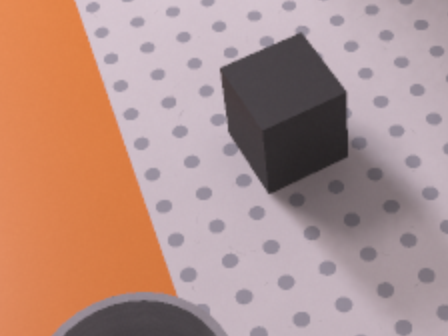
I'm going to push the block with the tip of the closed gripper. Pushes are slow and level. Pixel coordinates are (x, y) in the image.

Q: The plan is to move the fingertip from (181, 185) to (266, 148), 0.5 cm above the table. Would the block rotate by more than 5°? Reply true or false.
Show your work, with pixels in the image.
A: In the image, it goes mostly right.
The center of mass is at (285, 113). Projected to the push's height, it's at (287, 139).
The push's line passes through the center of mass.
Pushing right, through the center of mass, slides it with almost no turn.
Answer: false
